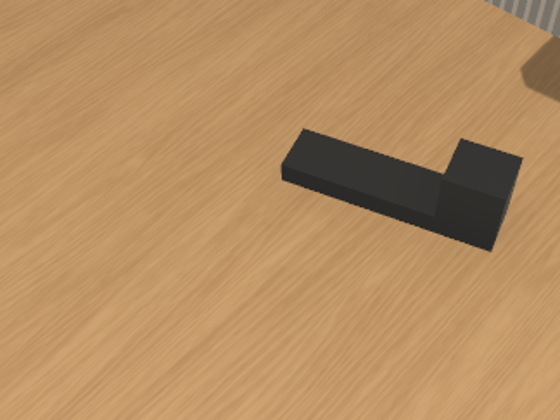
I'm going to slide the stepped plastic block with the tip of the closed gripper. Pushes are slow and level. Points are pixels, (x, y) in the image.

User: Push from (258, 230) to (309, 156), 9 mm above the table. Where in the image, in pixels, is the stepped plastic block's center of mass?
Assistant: (425, 187)

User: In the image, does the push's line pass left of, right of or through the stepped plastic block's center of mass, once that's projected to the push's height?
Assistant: Left of it

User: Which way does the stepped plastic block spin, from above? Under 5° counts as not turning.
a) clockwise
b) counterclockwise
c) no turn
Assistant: a
